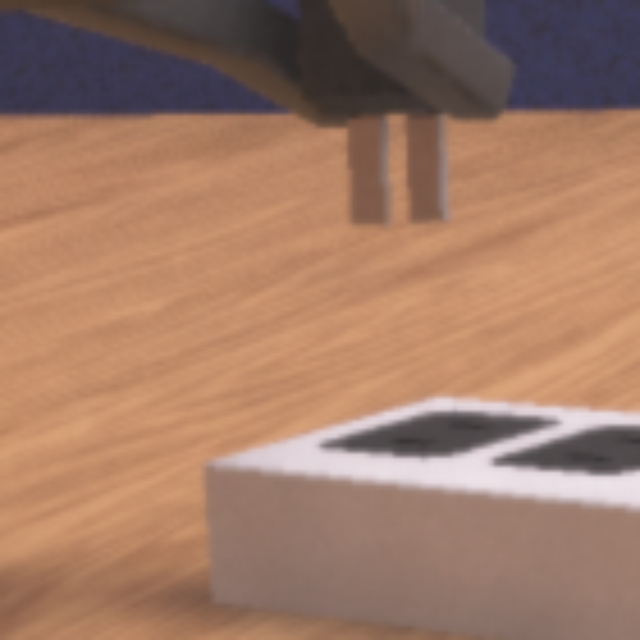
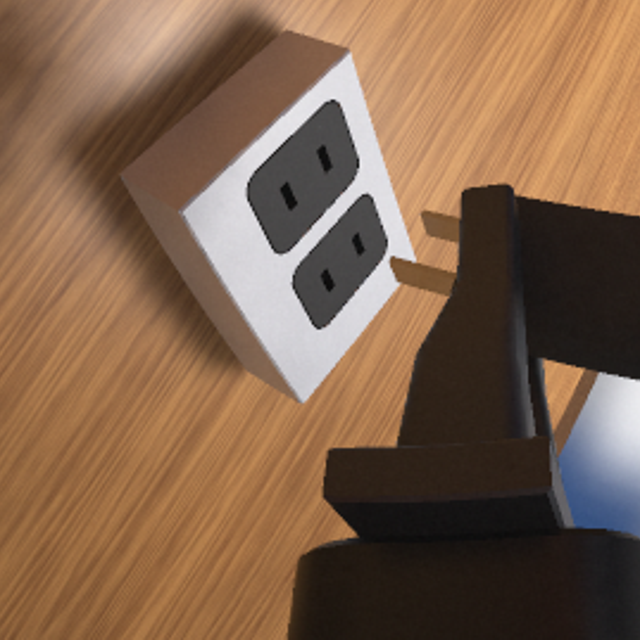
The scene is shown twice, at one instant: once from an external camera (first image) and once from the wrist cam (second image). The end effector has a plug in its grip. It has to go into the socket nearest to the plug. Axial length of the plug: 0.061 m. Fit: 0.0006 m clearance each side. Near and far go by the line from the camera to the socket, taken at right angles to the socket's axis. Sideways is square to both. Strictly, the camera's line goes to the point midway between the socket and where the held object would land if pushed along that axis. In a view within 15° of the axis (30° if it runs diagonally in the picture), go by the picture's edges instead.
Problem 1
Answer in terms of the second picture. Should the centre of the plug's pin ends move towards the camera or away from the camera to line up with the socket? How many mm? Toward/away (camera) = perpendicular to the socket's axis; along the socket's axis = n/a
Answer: away, 3.1 mm

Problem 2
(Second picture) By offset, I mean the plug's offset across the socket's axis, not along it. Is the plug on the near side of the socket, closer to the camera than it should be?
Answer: Yes

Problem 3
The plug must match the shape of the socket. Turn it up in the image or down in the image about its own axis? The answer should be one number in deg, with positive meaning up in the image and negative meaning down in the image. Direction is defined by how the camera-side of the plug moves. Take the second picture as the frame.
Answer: -2

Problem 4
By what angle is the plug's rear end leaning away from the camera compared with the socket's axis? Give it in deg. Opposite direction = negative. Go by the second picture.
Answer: 0
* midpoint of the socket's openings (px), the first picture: (439, 433)
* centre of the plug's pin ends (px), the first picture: (400, 224)
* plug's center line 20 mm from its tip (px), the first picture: (395, 83)
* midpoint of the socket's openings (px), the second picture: (307, 177)
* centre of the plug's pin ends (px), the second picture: (408, 245)
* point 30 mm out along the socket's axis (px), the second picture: (419, 224)
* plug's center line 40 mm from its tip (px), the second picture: (607, 290)
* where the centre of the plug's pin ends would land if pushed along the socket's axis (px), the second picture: (290, 193)
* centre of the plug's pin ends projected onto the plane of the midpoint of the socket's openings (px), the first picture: (413, 440)
